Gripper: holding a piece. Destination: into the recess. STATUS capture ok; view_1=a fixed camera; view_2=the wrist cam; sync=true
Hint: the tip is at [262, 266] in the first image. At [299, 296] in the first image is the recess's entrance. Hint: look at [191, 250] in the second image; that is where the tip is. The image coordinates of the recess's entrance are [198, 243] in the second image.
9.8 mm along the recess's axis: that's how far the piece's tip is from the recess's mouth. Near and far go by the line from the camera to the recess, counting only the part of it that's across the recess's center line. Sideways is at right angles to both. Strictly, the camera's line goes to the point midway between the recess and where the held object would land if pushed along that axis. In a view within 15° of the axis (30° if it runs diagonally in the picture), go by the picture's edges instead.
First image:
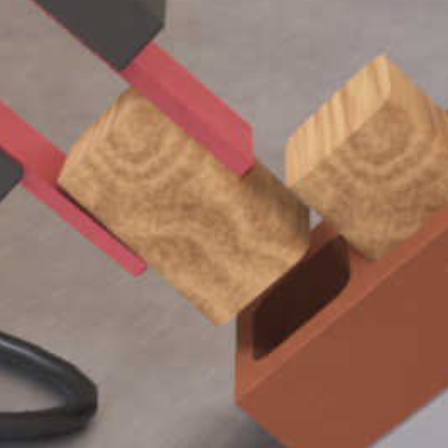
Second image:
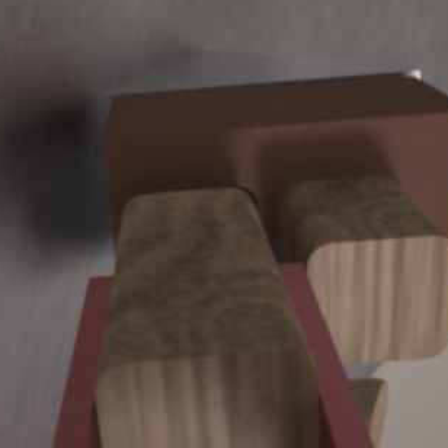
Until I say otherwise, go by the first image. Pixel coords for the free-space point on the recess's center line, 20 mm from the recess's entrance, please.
[237, 242]

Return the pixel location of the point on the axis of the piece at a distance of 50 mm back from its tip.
[107, 123]

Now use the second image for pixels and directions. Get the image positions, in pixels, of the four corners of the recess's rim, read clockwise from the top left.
[132, 194], [257, 184], [260, 290], [144, 298]

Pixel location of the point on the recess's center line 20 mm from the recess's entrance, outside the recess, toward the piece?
[204, 297]

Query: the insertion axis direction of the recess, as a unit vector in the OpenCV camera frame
[0.00, -0.30, 0.96]

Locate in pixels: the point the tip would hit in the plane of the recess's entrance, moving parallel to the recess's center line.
[189, 227]

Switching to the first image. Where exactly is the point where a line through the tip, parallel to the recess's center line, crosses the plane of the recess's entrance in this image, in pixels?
[293, 292]

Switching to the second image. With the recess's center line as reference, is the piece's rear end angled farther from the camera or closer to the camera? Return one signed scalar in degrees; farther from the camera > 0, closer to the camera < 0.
-3

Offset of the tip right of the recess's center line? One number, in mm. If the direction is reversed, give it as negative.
-2

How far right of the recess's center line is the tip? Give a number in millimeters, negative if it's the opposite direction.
-2

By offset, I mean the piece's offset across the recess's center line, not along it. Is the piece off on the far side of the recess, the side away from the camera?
No

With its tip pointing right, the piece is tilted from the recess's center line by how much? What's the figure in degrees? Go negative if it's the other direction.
-1

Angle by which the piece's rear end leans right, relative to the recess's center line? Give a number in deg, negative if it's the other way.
+1

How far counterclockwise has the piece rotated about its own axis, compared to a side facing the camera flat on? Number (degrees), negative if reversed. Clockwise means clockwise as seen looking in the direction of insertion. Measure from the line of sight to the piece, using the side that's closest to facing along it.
-1
